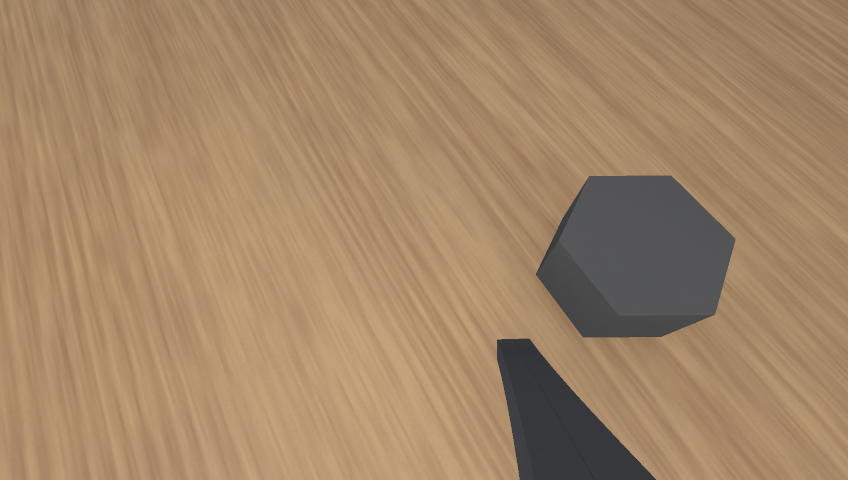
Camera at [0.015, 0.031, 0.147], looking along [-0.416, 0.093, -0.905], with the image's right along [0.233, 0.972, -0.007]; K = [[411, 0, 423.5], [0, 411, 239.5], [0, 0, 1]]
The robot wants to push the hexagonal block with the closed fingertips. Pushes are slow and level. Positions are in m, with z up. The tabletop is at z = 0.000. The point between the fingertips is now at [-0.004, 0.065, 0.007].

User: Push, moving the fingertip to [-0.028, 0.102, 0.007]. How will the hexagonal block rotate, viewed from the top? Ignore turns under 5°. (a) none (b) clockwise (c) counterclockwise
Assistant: b
